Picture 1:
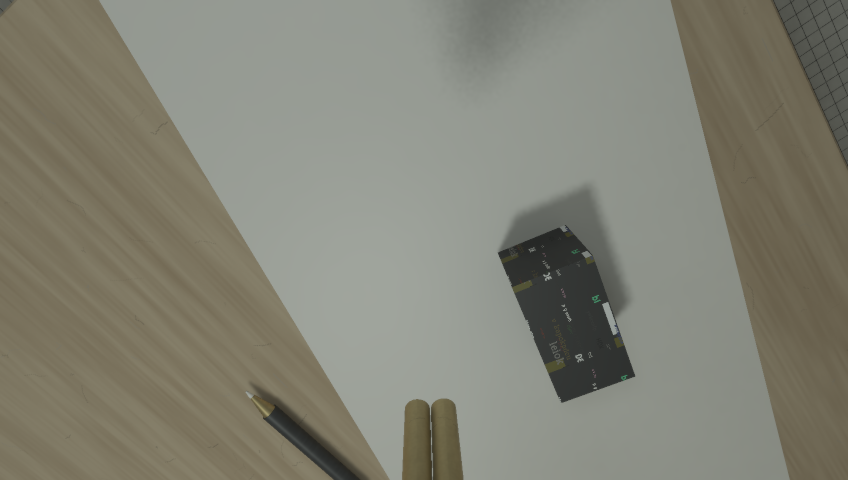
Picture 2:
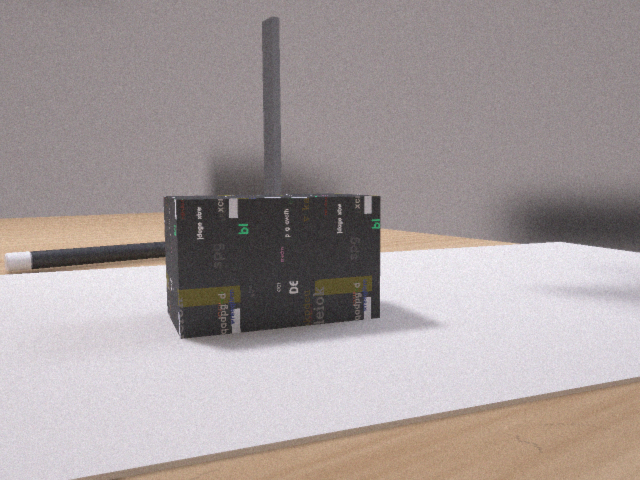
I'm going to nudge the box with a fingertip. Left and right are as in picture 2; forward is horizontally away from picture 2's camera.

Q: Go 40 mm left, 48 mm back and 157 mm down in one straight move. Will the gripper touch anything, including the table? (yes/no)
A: yes
